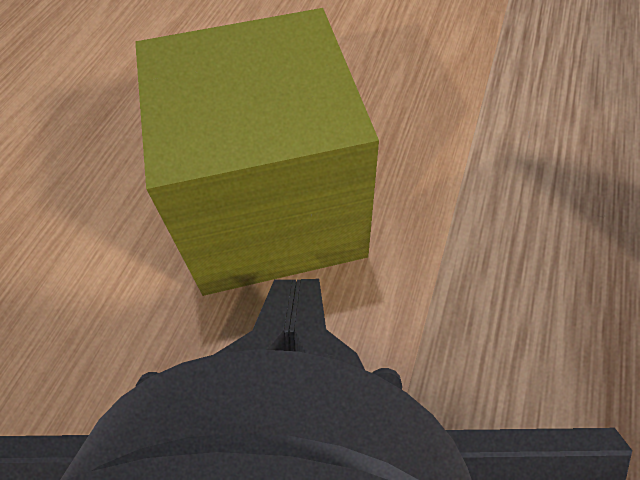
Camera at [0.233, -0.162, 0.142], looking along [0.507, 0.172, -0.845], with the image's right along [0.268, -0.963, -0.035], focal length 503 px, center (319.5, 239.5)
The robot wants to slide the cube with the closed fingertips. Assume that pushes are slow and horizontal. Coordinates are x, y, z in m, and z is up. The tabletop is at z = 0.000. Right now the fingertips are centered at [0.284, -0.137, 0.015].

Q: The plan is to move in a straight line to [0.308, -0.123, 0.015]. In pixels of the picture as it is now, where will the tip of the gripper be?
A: [279, 232]

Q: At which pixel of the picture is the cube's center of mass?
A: [260, 157]

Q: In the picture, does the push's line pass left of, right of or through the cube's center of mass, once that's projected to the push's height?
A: Through it

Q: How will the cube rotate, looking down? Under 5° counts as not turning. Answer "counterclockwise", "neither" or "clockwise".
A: neither
